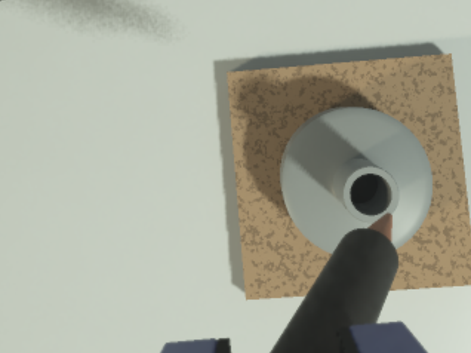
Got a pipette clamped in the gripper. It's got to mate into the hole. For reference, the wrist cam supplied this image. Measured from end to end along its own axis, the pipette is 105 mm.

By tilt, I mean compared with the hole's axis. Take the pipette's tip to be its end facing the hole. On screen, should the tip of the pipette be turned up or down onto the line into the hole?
down
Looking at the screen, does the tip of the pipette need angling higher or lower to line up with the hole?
Lower
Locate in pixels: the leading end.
(388, 216)
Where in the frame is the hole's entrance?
(370, 194)
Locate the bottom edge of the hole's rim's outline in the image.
(371, 215)
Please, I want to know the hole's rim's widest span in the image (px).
43 px
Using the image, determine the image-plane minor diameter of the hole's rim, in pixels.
41 px
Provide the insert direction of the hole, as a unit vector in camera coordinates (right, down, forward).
[0.07, 0.09, 0.99]
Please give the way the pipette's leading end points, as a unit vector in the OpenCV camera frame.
[0.39, -0.10, 0.92]
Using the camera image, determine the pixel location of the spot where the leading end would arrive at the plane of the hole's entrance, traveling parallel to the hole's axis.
(366, 196)
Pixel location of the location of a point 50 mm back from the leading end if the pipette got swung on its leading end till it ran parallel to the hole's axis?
(429, 253)
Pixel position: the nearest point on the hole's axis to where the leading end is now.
(393, 213)
